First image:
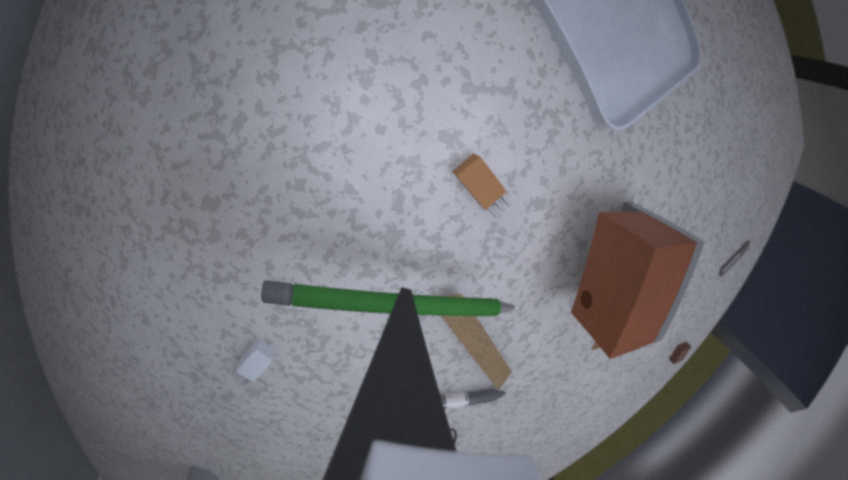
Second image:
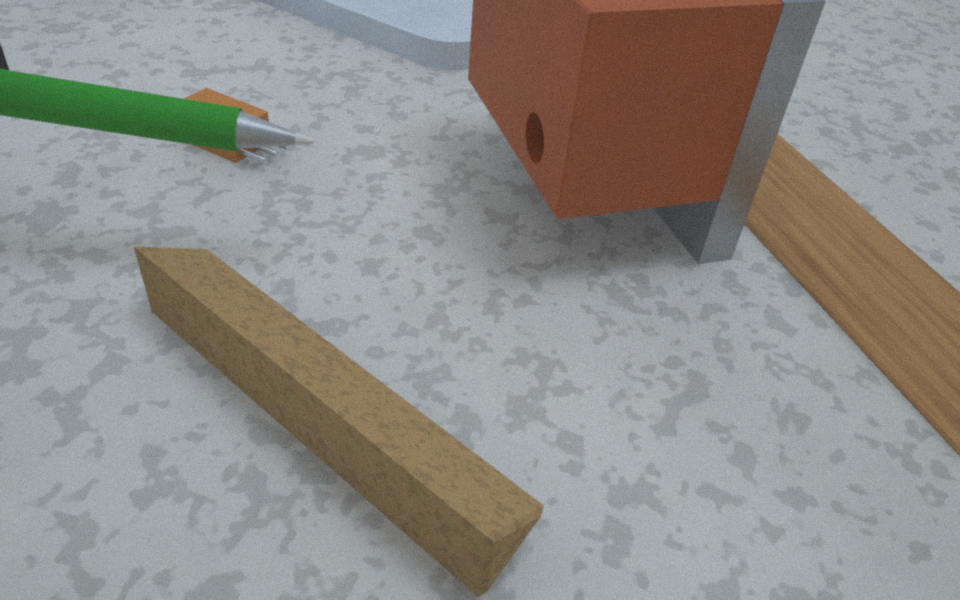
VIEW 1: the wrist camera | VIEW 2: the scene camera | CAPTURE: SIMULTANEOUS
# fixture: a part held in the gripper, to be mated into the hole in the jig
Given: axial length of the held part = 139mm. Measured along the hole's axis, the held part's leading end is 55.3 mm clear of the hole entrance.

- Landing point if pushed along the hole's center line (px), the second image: x=529, y=123
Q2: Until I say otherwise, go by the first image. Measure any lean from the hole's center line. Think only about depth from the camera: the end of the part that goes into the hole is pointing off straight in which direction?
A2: Away from the camera
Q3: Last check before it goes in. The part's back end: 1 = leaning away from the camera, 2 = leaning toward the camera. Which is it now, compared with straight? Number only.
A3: 2
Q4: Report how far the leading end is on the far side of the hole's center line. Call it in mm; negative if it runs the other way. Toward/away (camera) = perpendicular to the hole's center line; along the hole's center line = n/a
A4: -4.4
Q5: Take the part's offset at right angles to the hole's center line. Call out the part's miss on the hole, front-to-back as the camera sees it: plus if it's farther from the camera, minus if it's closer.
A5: -4.4 mm
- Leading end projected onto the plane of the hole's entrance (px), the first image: x=589, y=295
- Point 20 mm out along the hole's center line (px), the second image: x=459, y=145
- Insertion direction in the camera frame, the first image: [0.98, -0.04, 0.17]
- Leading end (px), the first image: x=518, y=307
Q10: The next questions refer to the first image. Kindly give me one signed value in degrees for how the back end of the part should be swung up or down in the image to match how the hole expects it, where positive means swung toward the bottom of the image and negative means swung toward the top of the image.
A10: +6°
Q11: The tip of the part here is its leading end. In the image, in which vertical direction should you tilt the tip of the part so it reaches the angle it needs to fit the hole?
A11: Up
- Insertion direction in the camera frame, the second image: [0.95, -0.14, 0.27]
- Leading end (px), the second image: x=314, y=141
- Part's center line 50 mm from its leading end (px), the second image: x=93, y=106
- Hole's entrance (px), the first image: x=586, y=299
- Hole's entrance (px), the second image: x=534, y=138
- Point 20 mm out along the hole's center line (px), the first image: x=563, y=304
